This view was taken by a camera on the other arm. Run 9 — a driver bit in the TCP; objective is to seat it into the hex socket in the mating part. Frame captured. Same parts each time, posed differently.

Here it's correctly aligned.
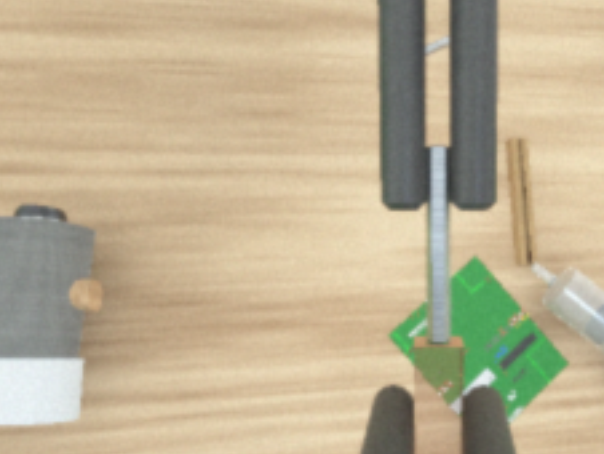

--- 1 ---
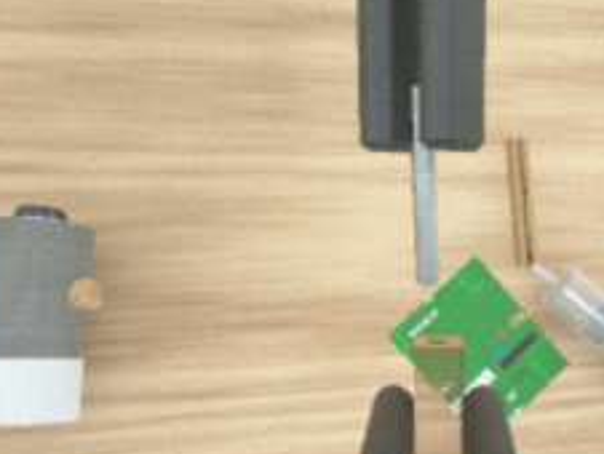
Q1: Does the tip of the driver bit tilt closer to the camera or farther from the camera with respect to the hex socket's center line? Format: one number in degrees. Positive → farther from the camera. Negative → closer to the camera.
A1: +2
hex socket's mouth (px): (438, 341)

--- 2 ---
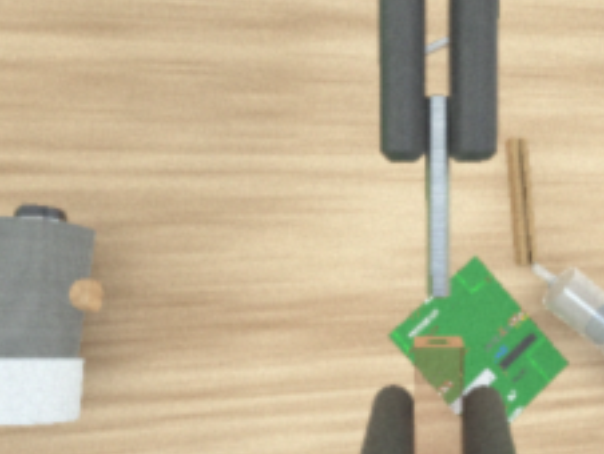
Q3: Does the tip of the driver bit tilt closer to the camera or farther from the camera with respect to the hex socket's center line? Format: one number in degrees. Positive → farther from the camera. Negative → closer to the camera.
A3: 0
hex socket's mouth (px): (438, 341)

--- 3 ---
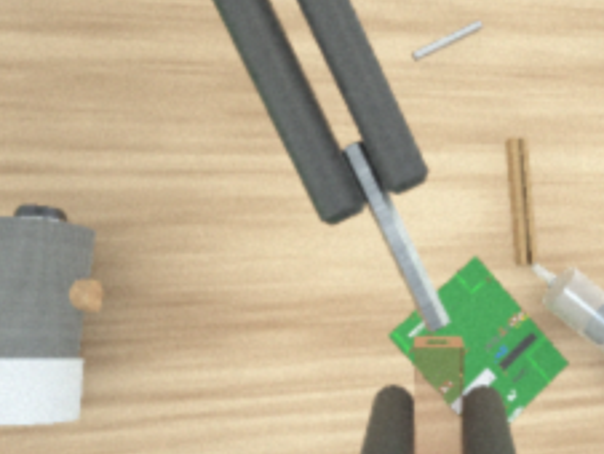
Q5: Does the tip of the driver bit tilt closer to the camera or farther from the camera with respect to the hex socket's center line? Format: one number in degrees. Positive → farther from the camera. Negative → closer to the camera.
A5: 0
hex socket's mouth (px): (438, 341)

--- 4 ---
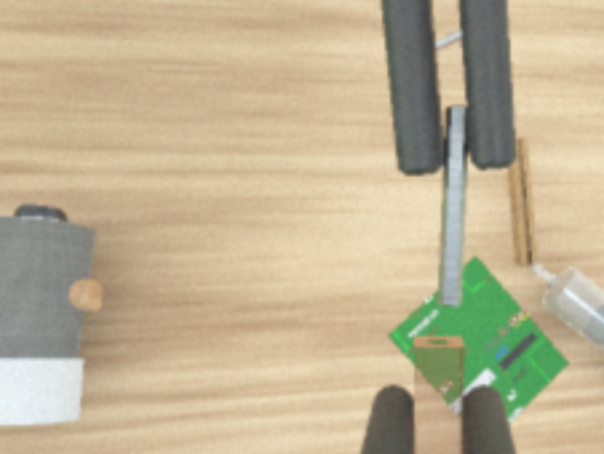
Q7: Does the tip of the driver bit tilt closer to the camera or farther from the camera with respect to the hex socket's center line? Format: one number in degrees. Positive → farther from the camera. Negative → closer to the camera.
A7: 0
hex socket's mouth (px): (438, 341)

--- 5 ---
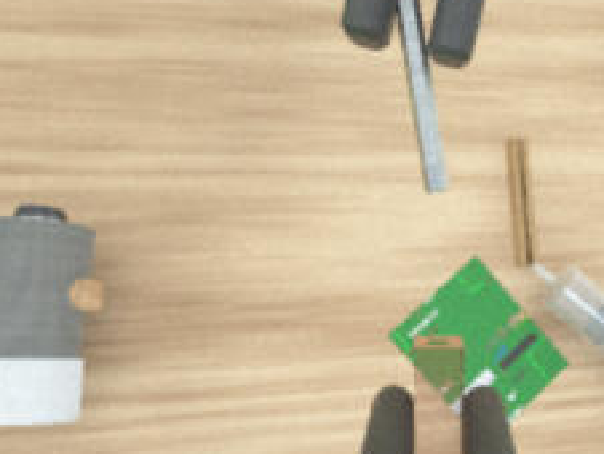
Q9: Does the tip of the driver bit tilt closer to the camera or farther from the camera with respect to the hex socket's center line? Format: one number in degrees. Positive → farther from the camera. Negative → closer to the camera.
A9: +1
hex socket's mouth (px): (438, 341)

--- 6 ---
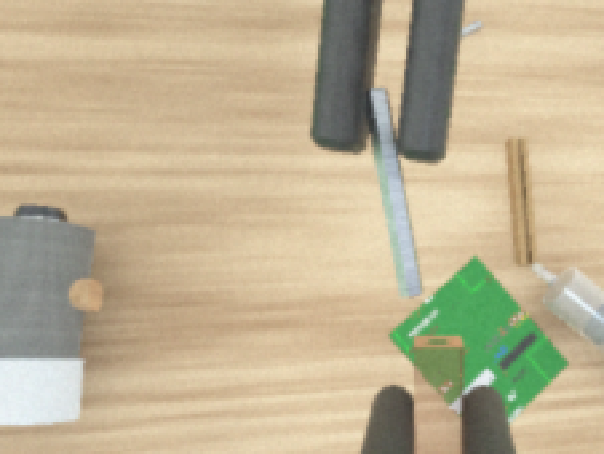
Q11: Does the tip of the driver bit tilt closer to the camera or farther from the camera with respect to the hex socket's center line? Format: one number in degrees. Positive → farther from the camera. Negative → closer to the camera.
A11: +1
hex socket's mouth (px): (438, 341)

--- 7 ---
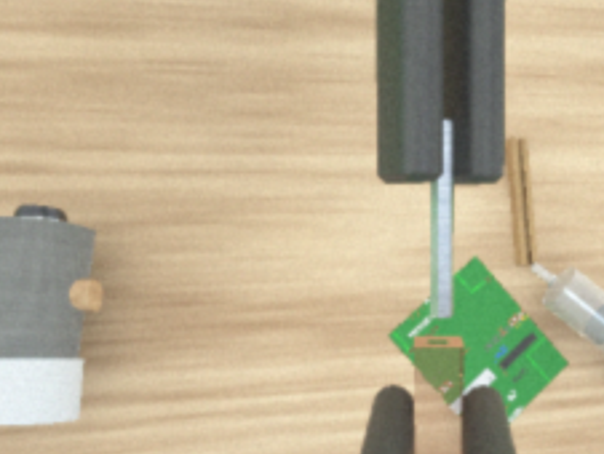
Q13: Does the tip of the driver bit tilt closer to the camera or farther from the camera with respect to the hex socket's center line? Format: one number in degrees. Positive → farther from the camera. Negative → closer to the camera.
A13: +3
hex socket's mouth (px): (438, 341)
